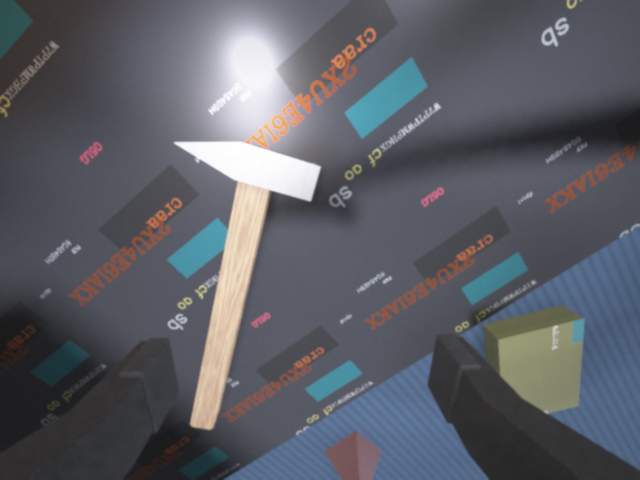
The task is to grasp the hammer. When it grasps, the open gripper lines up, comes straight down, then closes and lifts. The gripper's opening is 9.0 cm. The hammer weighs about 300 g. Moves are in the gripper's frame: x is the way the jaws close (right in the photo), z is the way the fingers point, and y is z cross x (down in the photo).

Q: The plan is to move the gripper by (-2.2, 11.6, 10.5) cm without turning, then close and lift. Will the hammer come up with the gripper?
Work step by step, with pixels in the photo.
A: Open fingertips: (228, 379) and (332, 377)
Their height above the table: 0.8 cm
Way in: a finger hits the hammer at (219, 398).
Answer: No.

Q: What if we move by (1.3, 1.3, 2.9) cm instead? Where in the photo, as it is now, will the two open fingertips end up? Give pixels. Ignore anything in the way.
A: (238, 339) and (426, 337)

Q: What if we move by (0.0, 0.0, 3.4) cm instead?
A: (210, 309) and (399, 308)
